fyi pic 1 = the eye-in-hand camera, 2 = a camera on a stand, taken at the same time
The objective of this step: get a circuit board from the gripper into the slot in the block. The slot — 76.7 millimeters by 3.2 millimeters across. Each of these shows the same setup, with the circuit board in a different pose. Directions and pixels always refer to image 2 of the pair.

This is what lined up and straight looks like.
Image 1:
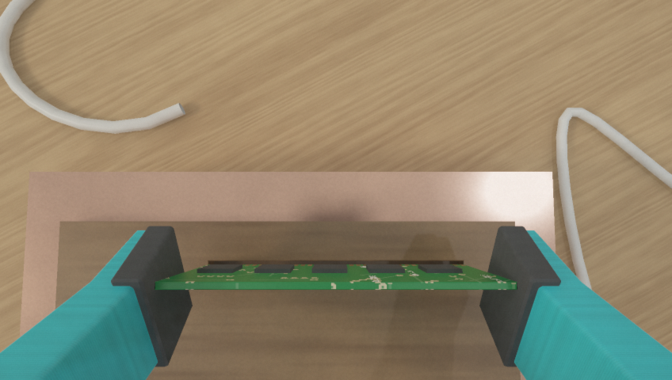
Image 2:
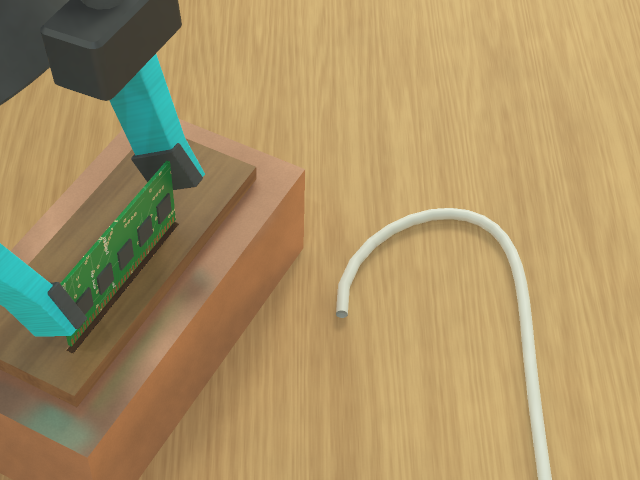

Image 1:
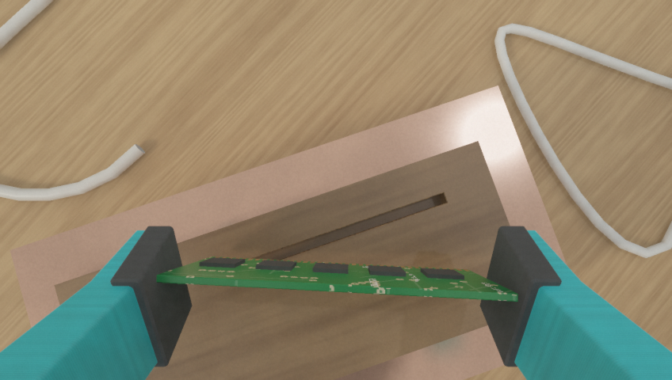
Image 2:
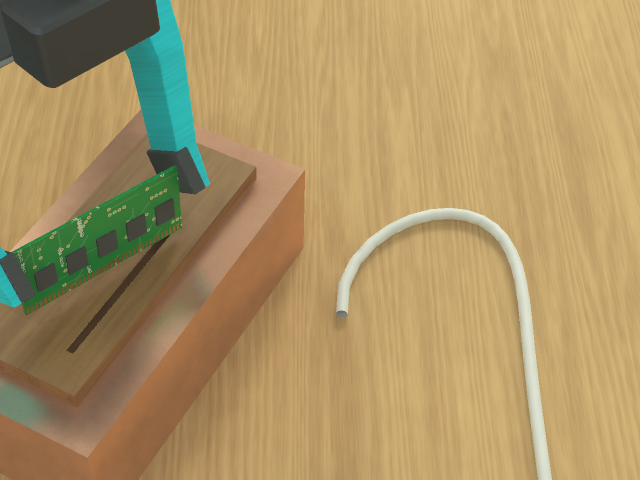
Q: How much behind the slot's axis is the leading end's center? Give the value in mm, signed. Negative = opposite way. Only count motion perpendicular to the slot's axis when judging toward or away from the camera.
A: 5.3

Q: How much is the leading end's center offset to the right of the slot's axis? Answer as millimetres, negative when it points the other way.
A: -6.6

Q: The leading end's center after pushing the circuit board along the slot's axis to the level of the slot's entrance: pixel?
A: (107, 277)

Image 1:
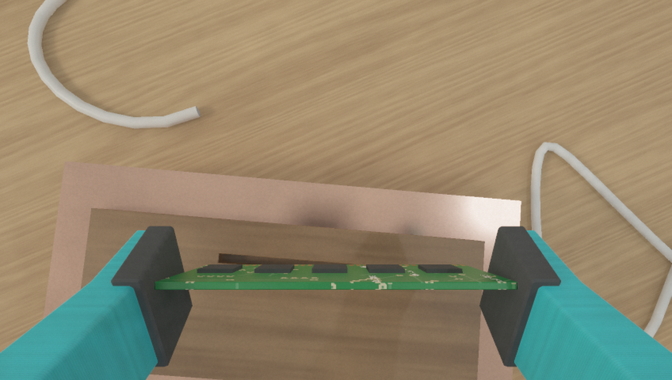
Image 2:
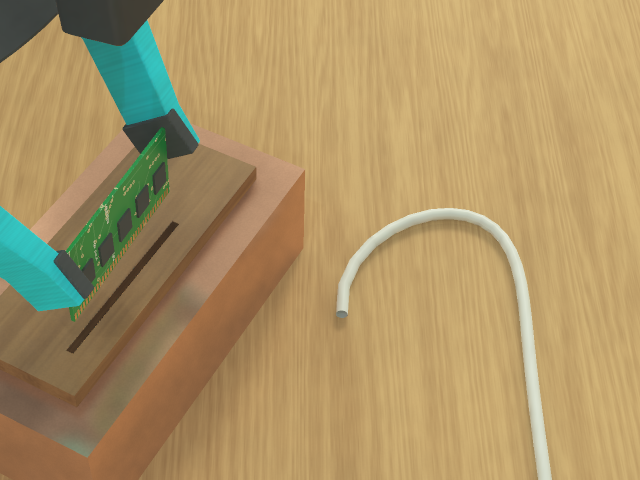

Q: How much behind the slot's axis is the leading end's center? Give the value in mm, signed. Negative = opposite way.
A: -2.8

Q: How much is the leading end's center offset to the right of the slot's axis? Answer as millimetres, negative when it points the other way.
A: 1.0

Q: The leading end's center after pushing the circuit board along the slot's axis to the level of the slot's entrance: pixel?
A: (128, 288)

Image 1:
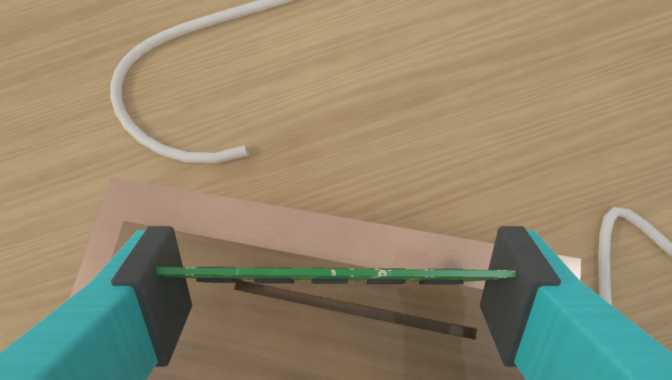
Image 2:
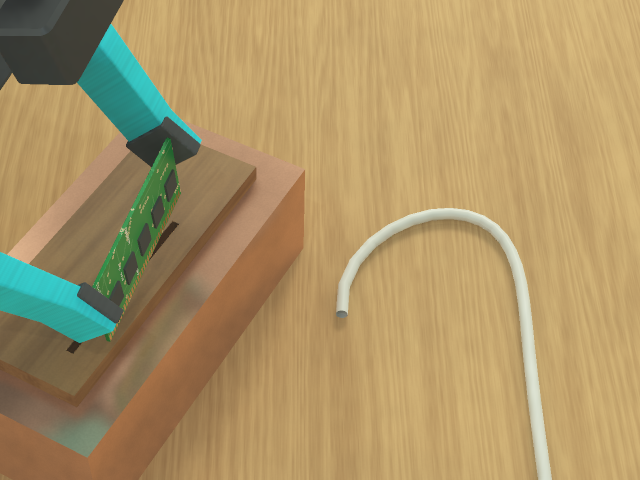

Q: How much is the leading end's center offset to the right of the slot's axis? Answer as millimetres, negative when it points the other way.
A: 9.2

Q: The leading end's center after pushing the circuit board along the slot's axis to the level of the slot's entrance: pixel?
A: (147, 283)

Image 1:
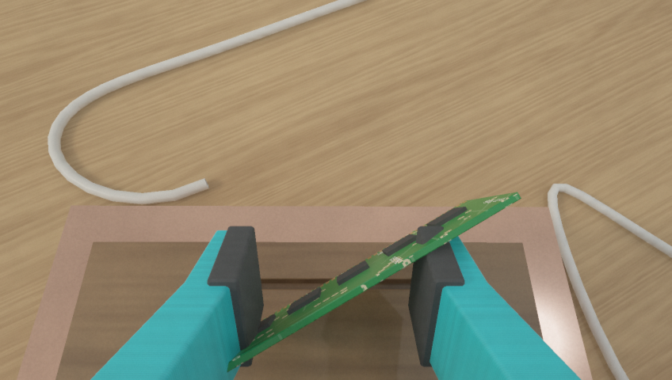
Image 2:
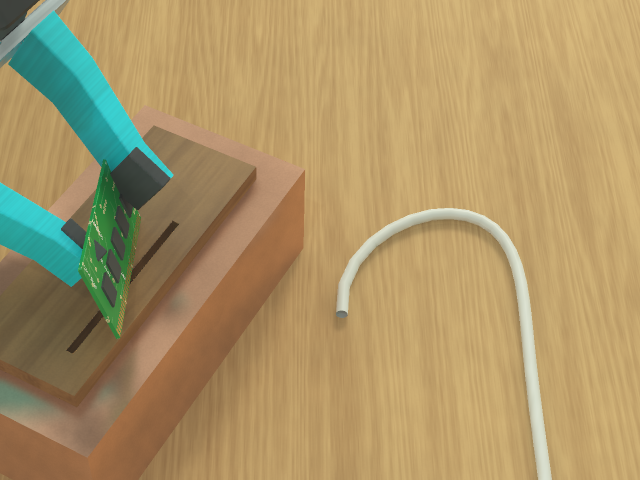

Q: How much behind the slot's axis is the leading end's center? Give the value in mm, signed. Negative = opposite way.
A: -2.0

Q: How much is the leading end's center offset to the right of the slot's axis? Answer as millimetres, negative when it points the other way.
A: 2.4

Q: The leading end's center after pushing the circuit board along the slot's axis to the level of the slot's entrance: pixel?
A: (131, 287)
